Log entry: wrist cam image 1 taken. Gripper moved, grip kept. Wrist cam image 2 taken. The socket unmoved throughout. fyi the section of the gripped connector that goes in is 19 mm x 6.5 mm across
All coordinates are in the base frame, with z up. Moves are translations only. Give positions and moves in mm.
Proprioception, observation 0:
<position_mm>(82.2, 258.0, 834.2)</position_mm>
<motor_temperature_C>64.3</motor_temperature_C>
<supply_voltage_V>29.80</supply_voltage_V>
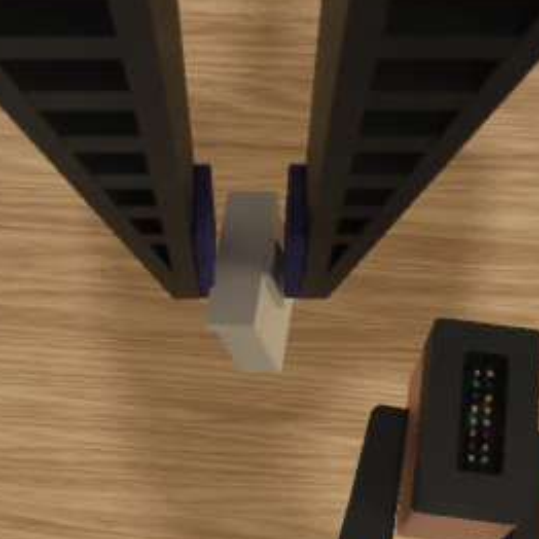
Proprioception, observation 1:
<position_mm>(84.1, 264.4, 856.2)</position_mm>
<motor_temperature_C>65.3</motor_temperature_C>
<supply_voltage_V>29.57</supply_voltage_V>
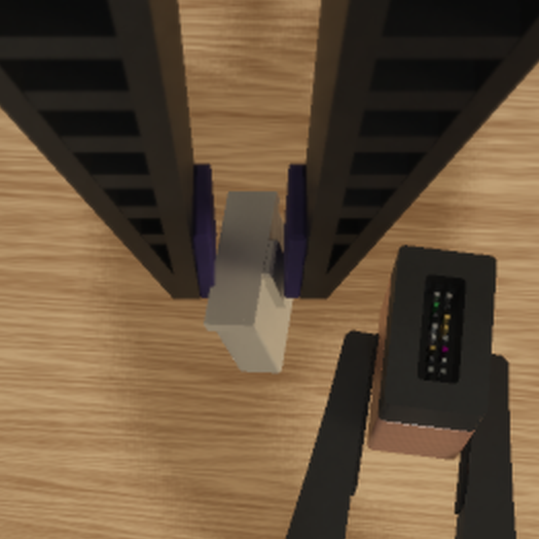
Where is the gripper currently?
(84.1, 264.4, 856.2)
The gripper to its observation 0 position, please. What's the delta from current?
(-1.9, -6.4, -22.0)
